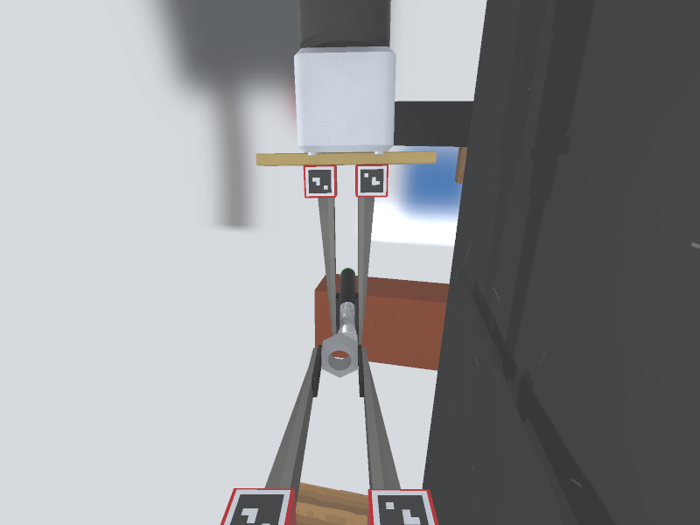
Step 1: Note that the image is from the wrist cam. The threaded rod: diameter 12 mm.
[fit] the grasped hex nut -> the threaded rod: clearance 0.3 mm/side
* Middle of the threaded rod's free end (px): (347, 340)
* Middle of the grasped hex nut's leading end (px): (340, 349)
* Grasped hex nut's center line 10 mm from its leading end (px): (339, 360)
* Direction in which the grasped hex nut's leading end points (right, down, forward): [0.04, -0.35, 0.94]
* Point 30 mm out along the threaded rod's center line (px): (347, 371)
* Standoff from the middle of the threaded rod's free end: 10.6 mm
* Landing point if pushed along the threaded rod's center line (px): (340, 339)
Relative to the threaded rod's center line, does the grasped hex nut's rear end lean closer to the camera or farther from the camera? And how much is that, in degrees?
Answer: Farther, 2.8°
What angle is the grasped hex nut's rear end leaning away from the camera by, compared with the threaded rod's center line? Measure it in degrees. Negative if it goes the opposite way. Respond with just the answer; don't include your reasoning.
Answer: 2.8
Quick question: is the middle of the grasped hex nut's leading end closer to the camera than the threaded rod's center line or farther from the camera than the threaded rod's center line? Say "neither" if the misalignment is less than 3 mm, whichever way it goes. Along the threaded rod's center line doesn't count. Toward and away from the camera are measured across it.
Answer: neither
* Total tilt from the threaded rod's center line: 3.1°
